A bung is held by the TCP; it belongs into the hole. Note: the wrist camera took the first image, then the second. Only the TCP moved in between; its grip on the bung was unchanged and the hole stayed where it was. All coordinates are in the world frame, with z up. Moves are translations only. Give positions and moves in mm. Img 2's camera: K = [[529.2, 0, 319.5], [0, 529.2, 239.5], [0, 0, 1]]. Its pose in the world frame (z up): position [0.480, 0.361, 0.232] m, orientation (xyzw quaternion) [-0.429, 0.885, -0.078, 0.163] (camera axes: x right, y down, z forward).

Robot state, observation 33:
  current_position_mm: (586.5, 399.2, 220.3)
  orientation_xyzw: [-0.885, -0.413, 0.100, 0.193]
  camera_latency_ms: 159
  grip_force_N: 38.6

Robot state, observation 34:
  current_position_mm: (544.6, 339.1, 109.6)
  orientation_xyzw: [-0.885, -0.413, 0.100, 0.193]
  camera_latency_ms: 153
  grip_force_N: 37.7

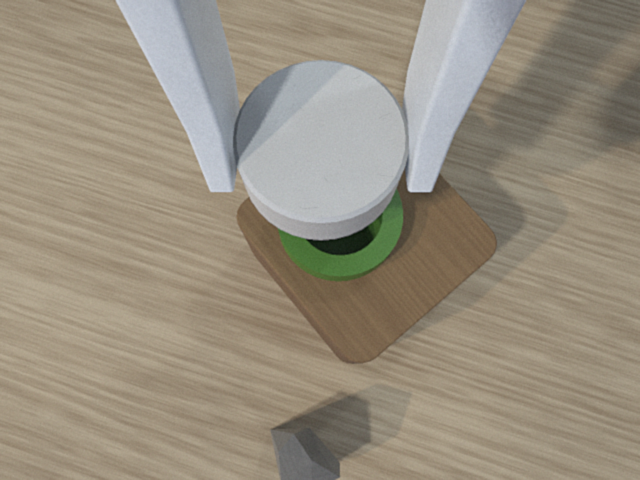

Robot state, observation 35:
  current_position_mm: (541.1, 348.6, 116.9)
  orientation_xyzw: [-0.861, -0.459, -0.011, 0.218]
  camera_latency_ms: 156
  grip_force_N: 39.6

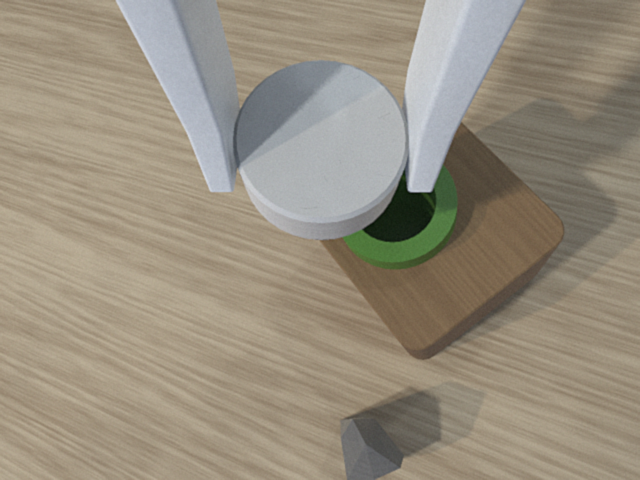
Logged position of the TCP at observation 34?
(544.6, 339.1, 109.6)
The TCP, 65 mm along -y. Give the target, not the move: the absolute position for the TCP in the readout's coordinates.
(541.1, 283.6, 116.9)
